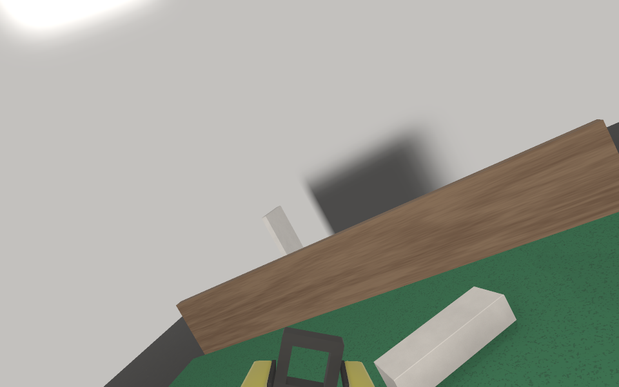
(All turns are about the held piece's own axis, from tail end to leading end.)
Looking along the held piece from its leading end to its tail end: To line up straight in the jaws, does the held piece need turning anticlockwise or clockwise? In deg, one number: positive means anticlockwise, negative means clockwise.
-9.9
